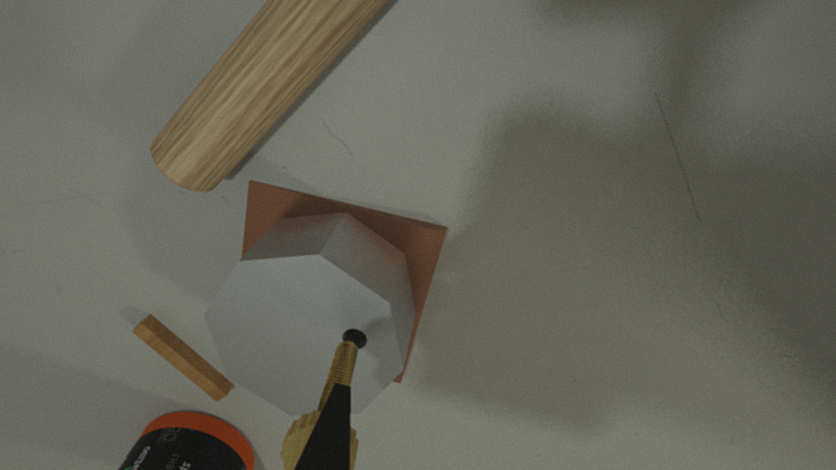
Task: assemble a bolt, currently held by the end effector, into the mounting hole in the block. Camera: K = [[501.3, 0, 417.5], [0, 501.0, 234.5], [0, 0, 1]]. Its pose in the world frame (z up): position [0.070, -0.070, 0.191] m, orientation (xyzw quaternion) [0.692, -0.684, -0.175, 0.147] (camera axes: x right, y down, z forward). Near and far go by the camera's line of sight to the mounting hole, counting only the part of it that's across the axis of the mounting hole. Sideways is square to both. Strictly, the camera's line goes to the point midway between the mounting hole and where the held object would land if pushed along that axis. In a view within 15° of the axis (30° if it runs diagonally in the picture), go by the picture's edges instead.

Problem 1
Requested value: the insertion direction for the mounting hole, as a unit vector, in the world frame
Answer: [-0.02, -0.08, -1.00]
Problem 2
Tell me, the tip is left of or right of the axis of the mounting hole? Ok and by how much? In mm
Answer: Left, 1 mm
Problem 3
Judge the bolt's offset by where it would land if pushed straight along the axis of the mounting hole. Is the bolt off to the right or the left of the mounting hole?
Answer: It's off to the left.
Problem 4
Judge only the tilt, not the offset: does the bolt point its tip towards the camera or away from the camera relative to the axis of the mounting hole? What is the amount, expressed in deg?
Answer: Away, 11.0°
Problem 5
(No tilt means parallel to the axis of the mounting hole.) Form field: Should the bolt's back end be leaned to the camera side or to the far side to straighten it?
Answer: The back end should be leaned 11.0° to the far side.
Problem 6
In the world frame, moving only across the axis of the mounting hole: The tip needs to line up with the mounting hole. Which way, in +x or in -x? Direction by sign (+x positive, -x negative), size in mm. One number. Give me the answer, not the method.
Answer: -1
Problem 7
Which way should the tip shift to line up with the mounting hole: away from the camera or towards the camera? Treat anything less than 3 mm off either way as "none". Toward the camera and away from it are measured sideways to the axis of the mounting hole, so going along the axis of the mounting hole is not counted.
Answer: none
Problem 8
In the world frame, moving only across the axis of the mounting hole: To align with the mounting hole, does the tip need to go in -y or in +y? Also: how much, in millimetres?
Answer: -y, 1 mm
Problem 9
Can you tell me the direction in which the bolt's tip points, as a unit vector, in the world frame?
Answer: [-0.18, 0.04, -0.98]
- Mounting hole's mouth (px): (354,339)
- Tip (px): (347,350)
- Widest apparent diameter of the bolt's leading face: 22 px
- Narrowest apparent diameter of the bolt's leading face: 19 px
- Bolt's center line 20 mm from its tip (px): (338,381)
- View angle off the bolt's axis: 30.0°
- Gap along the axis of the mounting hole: 7 mm
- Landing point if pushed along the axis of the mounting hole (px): (352,337)
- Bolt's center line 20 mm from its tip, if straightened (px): (331,389)
